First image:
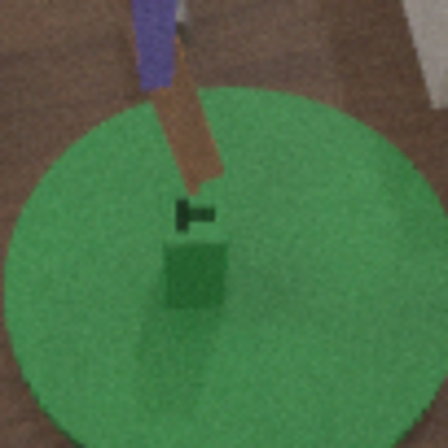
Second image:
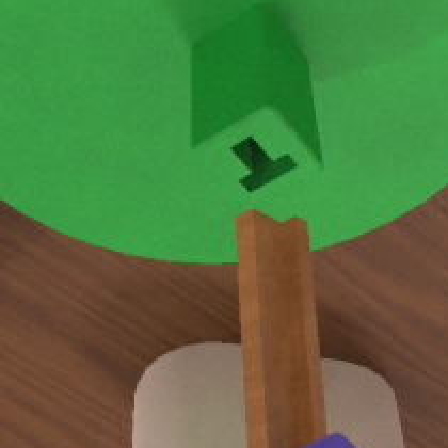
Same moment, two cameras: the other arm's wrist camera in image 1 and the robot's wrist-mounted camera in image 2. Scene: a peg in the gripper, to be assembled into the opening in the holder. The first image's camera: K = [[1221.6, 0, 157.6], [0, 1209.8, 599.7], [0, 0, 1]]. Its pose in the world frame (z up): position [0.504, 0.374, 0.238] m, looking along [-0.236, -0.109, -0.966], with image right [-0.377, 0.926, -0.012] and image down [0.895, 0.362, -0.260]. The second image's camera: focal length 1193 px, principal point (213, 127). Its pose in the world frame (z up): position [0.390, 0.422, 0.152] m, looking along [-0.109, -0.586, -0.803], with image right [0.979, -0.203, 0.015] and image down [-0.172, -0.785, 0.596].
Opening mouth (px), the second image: (257, 161)
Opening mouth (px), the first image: (195, 214)
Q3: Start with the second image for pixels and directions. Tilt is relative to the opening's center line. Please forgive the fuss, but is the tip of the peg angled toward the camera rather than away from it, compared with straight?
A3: Yes
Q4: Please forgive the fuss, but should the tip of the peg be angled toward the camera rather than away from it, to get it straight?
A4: No
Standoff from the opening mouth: 14 mm
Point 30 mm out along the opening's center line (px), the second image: (269, 331)
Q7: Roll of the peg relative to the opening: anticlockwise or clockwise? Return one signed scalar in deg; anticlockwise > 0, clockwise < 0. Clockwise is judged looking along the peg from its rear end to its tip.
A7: 10
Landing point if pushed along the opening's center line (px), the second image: (259, 149)
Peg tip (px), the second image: (264, 222)
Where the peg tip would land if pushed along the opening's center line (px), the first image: (203, 219)
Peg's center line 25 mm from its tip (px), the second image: (278, 427)
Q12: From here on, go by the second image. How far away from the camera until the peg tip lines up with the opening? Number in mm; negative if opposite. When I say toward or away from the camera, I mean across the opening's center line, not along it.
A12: 2
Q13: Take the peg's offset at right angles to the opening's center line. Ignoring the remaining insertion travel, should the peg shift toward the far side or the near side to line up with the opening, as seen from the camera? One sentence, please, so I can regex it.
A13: It should shift toward the far side.
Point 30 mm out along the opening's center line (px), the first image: (198, 114)
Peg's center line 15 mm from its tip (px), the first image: (181, 114)
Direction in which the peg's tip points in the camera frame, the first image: [0.30, 0.40, 0.87]
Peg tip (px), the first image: (204, 175)
